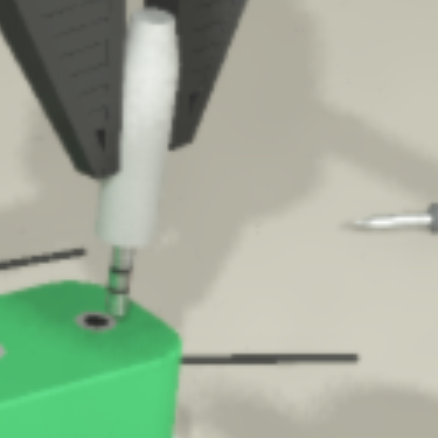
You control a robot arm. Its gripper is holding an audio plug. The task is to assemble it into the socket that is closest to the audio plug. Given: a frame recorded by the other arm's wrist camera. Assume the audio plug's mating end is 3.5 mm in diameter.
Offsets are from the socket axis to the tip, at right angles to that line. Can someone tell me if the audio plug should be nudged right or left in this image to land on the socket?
It should be nudged left.
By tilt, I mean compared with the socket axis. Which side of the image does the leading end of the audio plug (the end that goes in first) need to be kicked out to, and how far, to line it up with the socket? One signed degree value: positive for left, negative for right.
-1.9°
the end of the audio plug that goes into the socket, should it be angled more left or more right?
right
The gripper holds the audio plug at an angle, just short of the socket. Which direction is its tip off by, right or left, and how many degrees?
Left, 1.9 degrees
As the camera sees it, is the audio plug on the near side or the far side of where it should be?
the near side
